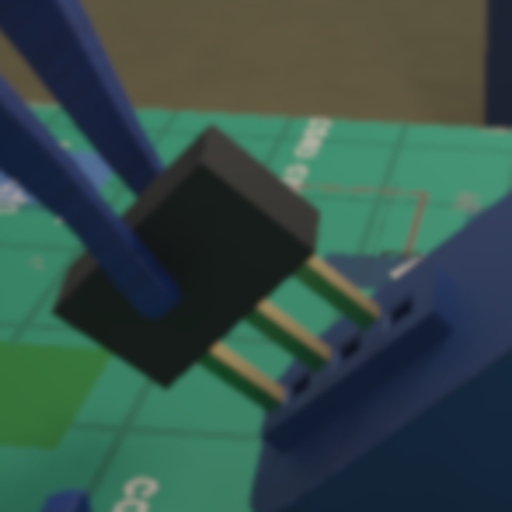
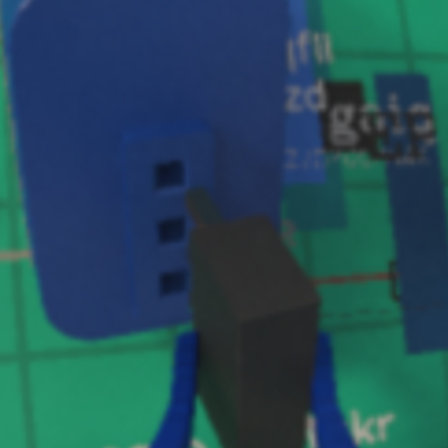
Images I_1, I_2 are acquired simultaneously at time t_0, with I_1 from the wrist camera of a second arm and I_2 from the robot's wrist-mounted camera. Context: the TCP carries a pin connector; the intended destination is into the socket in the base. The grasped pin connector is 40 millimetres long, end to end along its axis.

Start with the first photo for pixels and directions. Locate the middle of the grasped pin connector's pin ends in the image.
[323, 361]
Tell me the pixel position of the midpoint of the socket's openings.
[346, 349]
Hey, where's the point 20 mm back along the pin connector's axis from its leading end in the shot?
[230, 292]
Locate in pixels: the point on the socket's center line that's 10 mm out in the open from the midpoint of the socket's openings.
[305, 312]
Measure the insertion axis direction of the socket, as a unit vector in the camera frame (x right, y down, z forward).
[0.63, 0.62, 0.47]
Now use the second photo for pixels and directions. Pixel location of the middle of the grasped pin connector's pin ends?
[195, 248]
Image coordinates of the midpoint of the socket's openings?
[173, 233]
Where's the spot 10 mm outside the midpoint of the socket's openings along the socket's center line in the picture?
[187, 262]
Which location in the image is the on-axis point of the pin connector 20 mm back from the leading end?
[232, 316]
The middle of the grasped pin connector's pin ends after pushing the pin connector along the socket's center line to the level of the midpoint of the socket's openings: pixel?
[192, 242]
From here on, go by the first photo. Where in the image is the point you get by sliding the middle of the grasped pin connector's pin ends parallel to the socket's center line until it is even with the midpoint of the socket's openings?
[333, 369]
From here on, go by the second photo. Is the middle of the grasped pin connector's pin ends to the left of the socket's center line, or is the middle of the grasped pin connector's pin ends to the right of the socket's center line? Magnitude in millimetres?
2.5 mm right
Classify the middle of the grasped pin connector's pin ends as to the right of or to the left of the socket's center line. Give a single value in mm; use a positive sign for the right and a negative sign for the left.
2.5
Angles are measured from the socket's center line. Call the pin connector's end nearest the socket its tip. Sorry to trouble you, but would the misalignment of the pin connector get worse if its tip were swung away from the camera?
No
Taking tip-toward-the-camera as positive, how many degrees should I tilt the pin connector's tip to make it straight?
-4 degrees
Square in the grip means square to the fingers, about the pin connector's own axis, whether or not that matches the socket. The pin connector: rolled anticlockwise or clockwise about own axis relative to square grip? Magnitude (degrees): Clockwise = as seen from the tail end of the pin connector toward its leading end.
1° clockwise
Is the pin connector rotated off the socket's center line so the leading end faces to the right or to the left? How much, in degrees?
1° left
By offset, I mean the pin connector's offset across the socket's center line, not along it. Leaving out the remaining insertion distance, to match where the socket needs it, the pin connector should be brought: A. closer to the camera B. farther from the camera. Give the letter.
A
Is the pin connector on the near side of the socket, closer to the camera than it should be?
No
